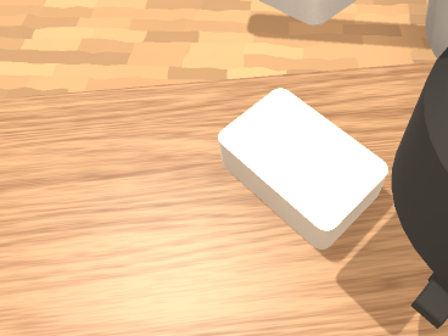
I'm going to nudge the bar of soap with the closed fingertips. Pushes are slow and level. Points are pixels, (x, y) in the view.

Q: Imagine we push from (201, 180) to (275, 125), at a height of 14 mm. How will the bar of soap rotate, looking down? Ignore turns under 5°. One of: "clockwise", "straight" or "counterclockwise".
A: clockwise
